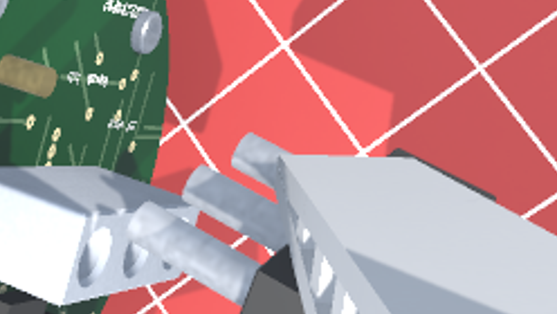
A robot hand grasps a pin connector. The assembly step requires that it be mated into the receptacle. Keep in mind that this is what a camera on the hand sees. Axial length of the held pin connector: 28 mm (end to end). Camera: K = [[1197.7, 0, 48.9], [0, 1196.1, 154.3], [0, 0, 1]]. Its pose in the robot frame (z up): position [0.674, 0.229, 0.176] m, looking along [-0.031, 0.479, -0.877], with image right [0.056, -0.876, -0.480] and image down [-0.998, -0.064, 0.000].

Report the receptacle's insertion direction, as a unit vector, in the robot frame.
[0.24, 0.97, 0.00]

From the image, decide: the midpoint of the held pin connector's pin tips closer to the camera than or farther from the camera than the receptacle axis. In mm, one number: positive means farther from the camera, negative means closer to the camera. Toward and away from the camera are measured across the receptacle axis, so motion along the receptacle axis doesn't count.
-8

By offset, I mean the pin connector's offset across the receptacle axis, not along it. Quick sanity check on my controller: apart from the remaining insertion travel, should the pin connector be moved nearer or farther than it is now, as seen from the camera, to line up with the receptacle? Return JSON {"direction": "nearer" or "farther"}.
{"direction": "farther"}

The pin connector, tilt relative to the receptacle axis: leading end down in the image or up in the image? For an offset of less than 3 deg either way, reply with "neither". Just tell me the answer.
up

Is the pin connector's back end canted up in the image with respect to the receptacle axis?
no

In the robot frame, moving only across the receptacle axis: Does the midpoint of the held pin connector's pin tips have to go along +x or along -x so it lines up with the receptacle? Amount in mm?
11 mm -x

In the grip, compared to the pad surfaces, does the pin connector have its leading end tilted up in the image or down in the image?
up

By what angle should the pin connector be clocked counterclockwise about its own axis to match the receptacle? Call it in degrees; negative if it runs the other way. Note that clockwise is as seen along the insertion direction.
-20.6

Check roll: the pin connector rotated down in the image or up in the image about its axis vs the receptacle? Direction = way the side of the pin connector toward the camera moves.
down

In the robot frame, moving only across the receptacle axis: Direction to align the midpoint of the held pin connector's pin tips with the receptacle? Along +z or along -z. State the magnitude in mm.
6 mm -z

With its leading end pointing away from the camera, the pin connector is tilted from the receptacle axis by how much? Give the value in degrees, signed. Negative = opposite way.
-2.7

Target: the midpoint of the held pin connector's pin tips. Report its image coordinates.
(193, 182)

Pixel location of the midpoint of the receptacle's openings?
(138, 250)

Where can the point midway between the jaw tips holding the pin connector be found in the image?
(331, 248)

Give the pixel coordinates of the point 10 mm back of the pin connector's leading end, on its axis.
(269, 224)

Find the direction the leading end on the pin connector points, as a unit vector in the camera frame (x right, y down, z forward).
[-0.79, -0.46, 0.41]

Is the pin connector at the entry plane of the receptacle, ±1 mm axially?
no

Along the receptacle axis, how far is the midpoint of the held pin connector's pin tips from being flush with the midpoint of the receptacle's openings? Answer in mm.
7 mm

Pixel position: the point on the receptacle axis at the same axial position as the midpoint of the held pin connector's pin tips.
(187, 269)

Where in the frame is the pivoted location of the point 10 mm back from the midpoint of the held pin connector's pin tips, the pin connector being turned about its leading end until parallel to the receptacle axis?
(274, 210)

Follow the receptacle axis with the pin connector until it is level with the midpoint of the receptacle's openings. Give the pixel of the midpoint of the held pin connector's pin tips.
(141, 164)

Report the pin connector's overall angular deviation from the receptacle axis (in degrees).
9.7
